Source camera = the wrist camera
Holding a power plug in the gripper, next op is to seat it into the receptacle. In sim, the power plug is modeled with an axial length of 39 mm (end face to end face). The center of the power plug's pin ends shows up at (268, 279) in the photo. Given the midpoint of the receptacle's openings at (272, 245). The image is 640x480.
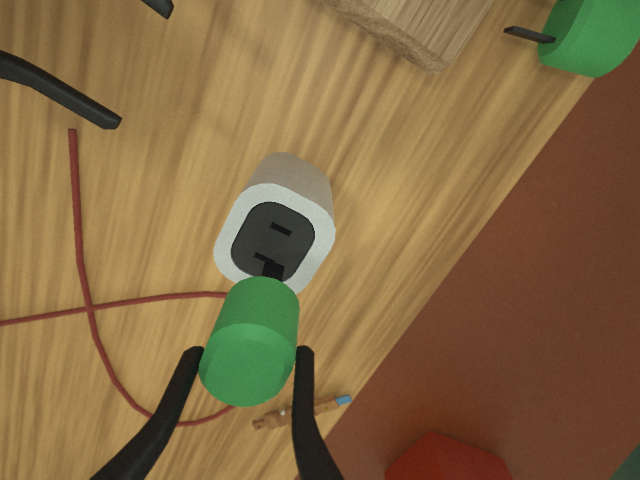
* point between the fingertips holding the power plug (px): (250, 350)
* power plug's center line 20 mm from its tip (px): (257, 320)
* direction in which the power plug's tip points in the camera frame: [0.00, -0.46, 0.89]
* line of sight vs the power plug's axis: 35°
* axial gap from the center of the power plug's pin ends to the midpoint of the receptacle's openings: 6.7 mm
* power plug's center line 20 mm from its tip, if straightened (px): (258, 319)
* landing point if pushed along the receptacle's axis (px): (270, 268)
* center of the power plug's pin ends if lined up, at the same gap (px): (269, 255)
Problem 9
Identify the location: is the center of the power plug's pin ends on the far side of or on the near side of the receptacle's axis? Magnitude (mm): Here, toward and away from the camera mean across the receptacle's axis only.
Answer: 9.1 mm to the far side
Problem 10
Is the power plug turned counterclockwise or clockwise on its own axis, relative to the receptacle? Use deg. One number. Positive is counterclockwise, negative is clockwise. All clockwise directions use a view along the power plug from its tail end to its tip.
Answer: 6
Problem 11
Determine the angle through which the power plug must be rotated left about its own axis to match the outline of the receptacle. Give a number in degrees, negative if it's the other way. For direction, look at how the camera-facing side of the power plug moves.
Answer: -6
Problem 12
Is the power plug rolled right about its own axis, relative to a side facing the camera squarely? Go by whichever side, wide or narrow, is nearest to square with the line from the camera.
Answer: yes
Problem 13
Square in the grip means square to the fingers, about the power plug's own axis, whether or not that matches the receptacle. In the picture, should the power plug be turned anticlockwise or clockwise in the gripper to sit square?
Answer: anticlockwise
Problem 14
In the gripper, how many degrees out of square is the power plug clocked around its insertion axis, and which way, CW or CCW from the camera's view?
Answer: 23° CW
